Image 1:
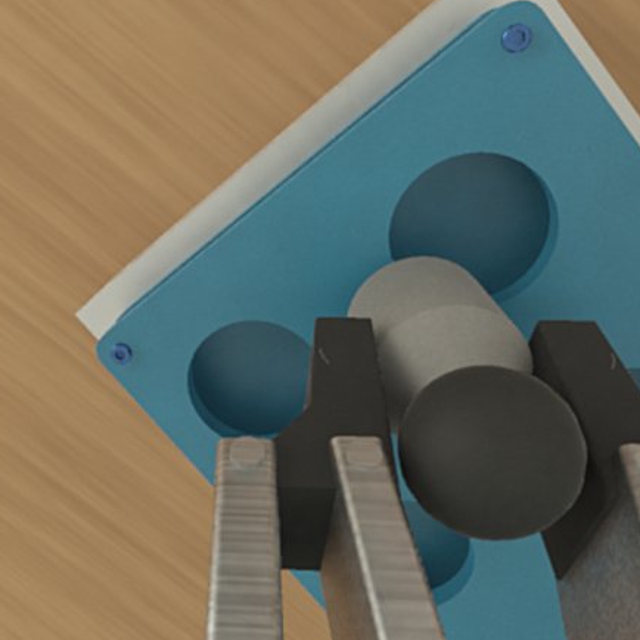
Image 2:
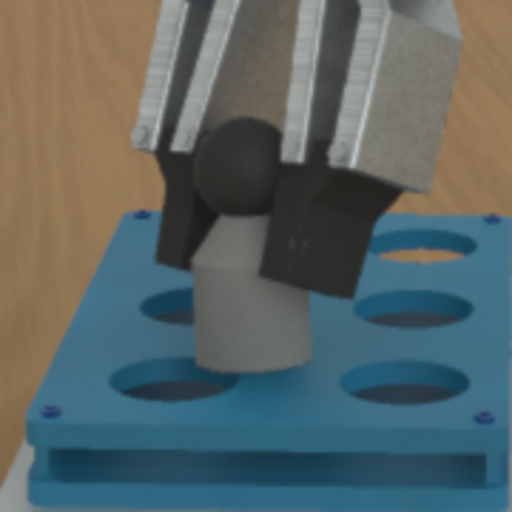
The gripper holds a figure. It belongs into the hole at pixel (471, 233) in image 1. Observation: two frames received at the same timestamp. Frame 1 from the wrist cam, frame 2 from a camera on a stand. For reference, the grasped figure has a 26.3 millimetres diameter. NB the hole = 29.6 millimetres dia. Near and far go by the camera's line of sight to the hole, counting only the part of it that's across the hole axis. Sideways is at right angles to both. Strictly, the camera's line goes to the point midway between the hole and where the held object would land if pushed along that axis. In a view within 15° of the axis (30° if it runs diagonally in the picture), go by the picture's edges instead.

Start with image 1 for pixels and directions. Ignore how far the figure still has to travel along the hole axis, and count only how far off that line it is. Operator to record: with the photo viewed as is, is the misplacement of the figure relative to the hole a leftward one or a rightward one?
Leftward
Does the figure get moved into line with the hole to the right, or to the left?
right
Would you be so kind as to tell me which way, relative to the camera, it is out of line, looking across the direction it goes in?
Away from the camera
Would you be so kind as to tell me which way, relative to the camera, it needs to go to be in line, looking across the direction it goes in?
Toward the camera
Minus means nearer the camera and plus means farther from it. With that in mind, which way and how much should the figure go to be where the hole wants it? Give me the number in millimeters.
-10.3 mm
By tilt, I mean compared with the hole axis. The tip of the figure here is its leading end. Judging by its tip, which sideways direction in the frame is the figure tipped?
Left
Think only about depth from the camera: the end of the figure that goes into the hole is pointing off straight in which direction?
Toward the camera
